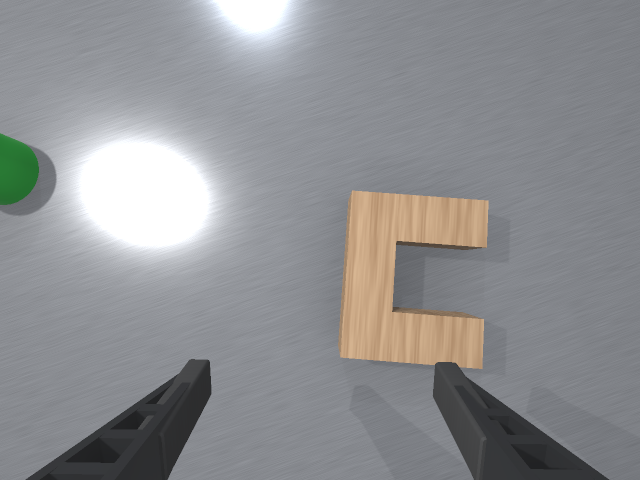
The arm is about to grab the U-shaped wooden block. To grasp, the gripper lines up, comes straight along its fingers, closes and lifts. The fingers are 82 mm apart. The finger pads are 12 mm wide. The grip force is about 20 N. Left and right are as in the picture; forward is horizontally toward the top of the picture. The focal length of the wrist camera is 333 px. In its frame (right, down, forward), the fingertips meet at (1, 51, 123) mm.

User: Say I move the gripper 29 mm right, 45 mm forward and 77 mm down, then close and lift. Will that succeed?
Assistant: Yes.

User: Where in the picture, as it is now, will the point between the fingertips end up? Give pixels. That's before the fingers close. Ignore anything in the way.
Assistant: (370, 260)

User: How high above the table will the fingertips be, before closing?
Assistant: 8 mm

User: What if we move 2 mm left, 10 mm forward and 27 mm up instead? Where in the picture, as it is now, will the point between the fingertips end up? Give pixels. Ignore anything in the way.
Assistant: (316, 374)

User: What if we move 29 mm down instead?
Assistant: (322, 356)

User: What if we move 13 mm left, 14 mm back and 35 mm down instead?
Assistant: (294, 384)
